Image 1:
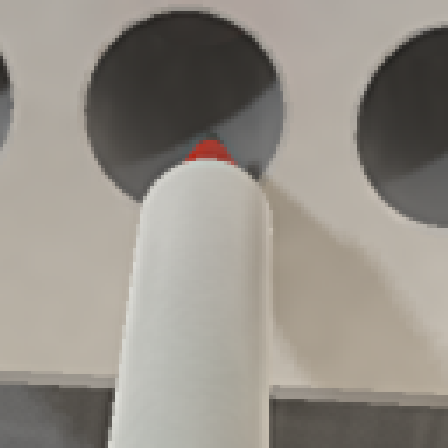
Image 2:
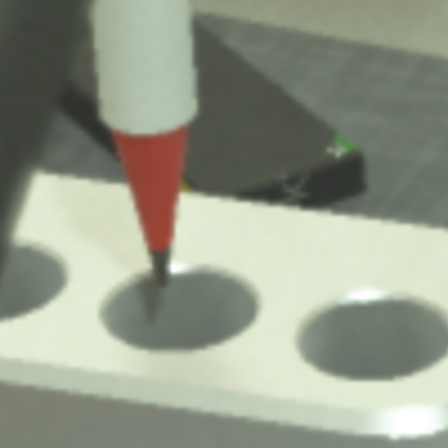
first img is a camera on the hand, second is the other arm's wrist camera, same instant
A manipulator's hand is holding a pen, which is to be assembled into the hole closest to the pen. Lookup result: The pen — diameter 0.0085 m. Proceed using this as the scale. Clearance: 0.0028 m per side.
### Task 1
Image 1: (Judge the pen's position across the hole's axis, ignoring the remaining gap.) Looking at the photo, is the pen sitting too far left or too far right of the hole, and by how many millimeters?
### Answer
Too far right, 2.1 mm
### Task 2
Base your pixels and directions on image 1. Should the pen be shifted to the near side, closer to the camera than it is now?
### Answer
Yes
